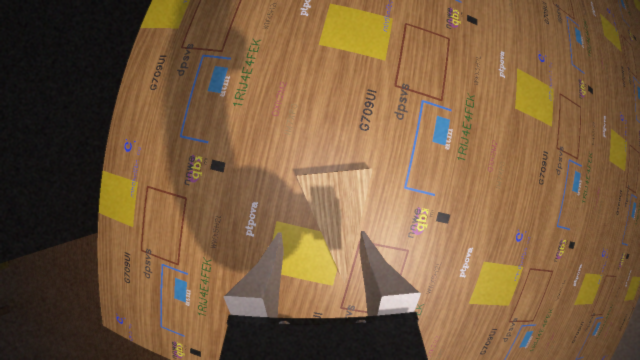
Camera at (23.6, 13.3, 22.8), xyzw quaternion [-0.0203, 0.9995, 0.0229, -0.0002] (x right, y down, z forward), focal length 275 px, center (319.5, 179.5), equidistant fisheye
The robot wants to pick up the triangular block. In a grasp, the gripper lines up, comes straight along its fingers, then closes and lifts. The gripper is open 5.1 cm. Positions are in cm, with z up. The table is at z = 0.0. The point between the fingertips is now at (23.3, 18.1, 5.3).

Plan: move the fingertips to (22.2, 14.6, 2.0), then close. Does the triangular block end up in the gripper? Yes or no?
No
